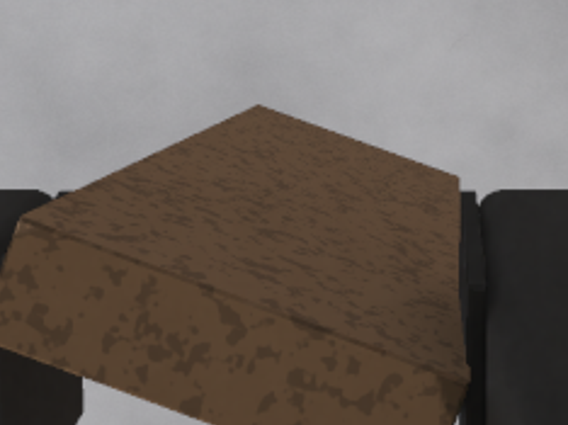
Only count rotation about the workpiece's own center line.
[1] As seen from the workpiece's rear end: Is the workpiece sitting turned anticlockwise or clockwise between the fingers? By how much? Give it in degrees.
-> clockwise, 19 deg
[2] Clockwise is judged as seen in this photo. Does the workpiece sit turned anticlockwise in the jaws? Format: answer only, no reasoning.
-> no
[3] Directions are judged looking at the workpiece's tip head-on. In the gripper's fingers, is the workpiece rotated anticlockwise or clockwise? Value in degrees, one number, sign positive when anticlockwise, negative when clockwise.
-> 19
